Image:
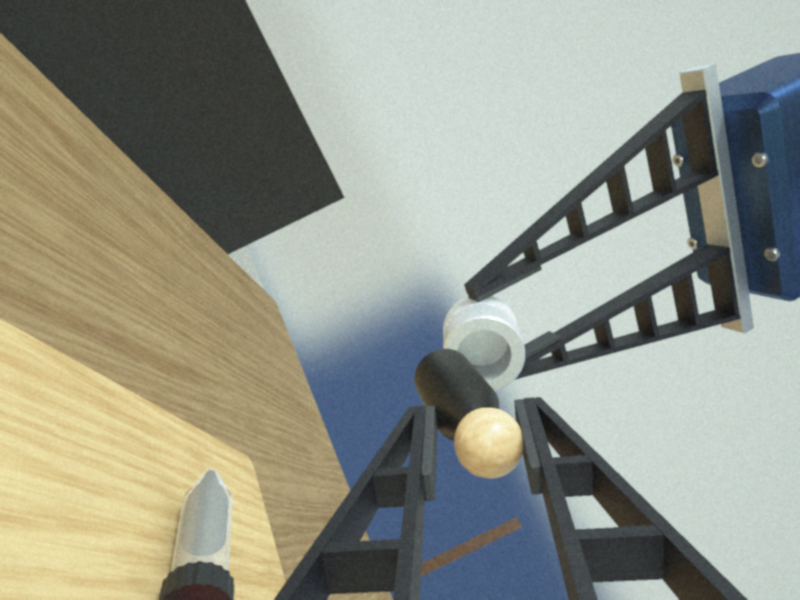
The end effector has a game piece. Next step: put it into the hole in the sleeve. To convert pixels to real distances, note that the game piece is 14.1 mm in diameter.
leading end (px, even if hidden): [442, 376]
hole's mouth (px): [484, 355]
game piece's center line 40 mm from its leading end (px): [500, 459]
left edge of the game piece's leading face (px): [415, 380]
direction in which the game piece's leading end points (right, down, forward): [-0.18, -0.24, 0.95]
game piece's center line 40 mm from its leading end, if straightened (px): [441, 467]
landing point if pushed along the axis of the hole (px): [443, 334]
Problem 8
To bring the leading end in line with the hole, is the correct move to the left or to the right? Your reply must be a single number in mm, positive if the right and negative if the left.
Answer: 11
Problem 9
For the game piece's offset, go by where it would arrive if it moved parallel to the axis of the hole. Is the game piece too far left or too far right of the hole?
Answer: left
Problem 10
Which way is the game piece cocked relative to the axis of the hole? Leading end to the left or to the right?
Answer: left
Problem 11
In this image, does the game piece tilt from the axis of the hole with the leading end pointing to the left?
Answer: yes
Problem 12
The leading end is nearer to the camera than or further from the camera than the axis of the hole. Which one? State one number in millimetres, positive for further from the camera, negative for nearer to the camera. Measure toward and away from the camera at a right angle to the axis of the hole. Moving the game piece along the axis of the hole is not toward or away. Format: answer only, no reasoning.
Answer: -7
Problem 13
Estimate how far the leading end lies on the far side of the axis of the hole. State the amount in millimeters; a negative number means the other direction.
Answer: -7
